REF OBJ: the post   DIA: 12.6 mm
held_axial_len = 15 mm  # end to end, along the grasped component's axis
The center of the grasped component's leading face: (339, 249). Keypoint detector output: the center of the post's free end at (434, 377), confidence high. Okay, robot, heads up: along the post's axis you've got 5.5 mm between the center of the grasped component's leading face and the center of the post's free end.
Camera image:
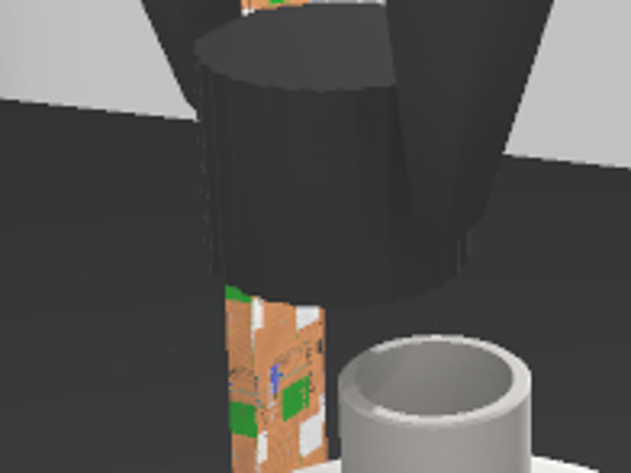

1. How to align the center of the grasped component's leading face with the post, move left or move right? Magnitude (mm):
6.1 mm right
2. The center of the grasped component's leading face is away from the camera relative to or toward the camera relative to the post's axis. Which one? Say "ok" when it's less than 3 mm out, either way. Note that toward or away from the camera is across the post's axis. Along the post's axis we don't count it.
Away
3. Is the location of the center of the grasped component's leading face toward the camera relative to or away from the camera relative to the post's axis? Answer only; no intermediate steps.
Away
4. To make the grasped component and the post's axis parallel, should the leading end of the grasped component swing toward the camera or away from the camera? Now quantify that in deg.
1 degree toward
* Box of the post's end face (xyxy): [338, 333, 531, 425]
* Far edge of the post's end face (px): (430, 333)
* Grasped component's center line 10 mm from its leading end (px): (335, 111)
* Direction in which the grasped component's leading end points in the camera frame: [0.01, 0.89, 0.45]
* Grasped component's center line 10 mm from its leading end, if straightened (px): (332, 110)
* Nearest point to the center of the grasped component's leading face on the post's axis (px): (432, 301)
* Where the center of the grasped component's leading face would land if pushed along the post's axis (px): (342, 321)
